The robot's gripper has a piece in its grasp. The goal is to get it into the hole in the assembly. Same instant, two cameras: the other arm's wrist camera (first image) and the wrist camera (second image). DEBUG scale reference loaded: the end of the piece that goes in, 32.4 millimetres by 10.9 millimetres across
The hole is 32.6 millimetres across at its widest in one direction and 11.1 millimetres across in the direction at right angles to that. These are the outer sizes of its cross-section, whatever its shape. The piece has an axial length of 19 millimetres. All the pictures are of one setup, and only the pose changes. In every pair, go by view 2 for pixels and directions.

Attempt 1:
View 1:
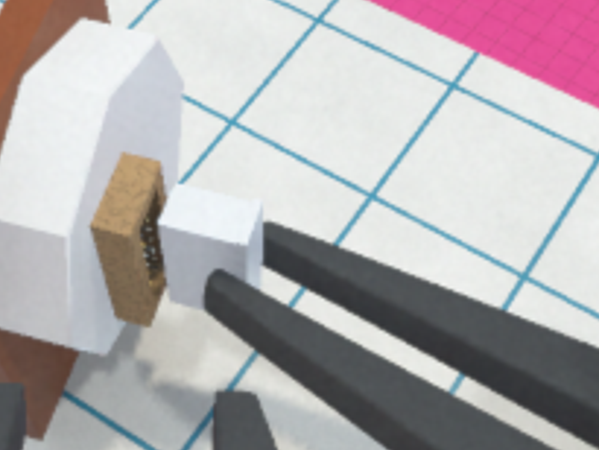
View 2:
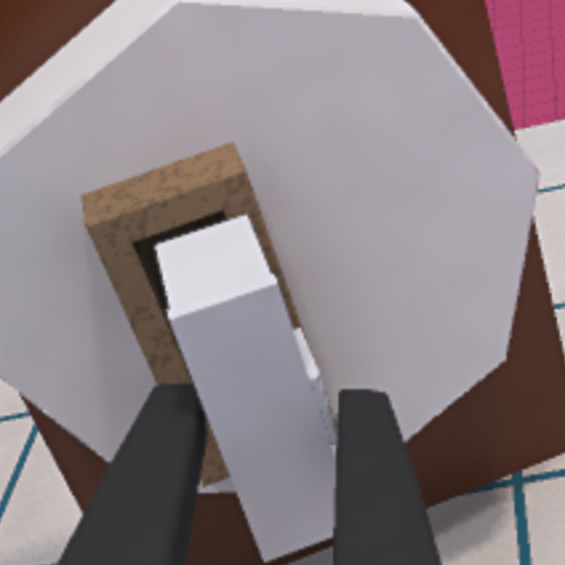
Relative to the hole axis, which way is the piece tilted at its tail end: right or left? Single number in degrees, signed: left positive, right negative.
0
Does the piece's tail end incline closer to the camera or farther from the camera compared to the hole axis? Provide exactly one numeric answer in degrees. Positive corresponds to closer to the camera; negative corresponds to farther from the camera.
0
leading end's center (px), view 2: (241, 343)
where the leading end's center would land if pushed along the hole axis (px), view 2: (238, 331)
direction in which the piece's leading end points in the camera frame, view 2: [-0.28, -0.45, 0.84]

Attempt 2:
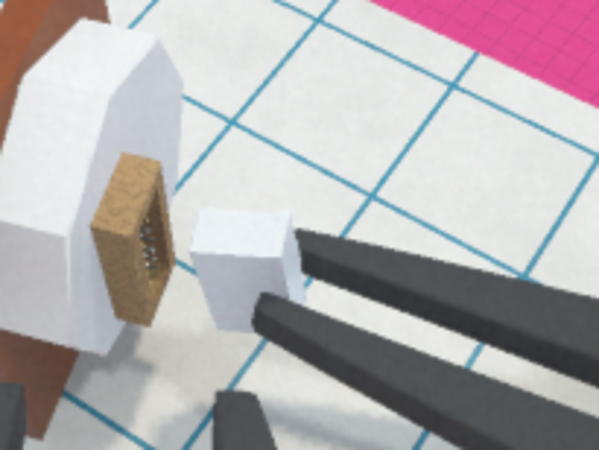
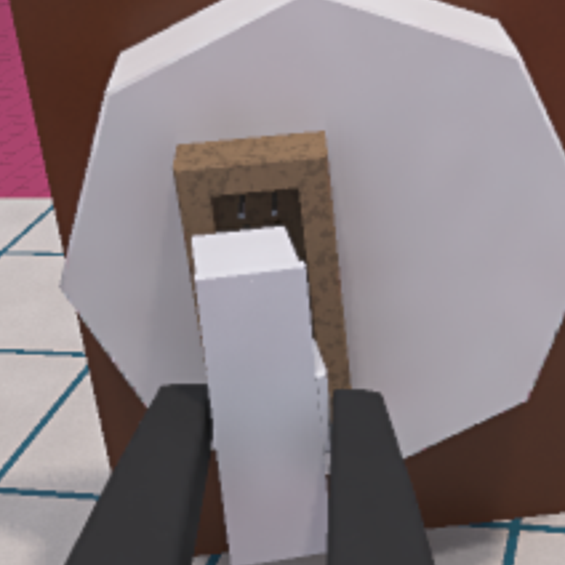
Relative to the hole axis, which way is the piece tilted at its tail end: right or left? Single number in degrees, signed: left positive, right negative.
-5
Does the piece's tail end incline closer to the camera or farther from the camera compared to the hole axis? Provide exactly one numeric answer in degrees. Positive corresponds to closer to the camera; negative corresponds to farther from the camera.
9
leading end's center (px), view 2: (252, 357)
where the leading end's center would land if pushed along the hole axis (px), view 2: (253, 308)
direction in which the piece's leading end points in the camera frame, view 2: [-0.21, -0.31, 0.93]
